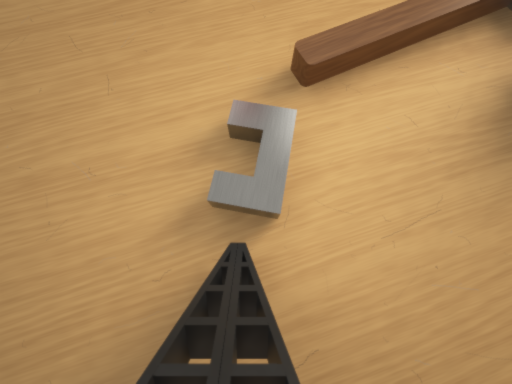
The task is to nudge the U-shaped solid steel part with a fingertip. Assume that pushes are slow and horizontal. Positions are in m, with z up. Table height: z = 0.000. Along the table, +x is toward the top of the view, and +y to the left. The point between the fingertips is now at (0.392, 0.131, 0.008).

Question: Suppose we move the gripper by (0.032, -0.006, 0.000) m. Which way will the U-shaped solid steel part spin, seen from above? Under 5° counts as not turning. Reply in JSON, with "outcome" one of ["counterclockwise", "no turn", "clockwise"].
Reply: {"outcome": "no turn"}
